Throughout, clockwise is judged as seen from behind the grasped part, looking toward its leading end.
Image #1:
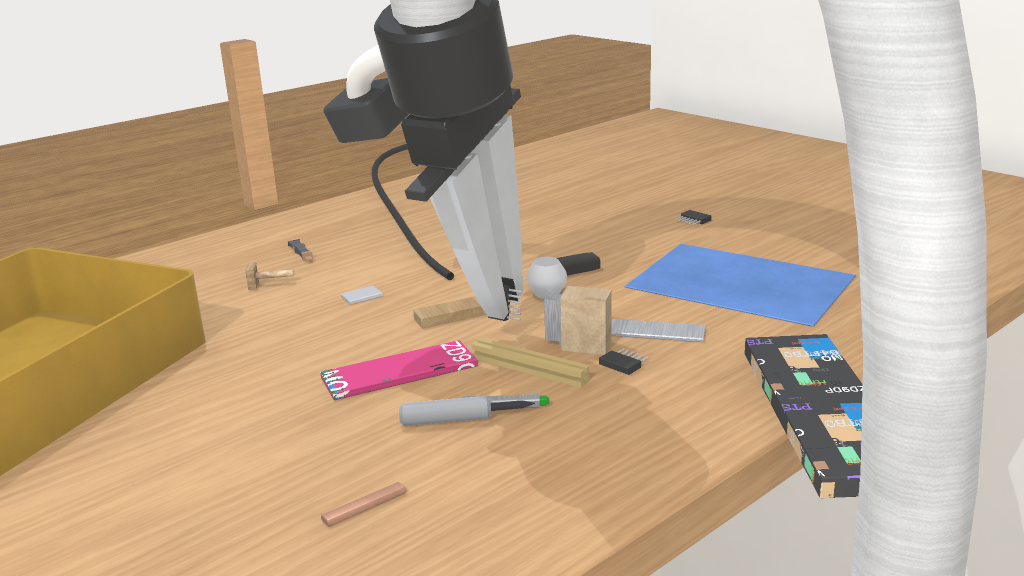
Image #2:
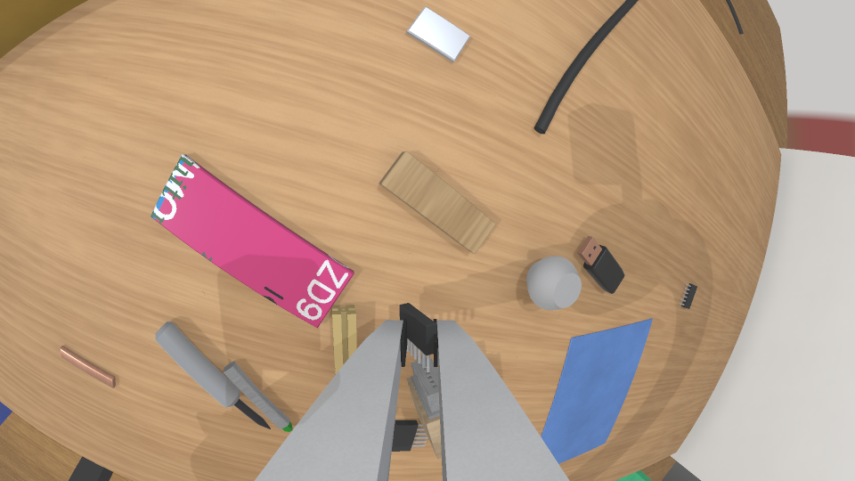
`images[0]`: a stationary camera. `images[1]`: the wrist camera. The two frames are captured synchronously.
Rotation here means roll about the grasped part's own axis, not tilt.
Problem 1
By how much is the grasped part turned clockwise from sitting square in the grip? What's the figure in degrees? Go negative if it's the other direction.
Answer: -30
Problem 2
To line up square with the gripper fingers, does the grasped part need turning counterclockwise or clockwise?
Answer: clockwise
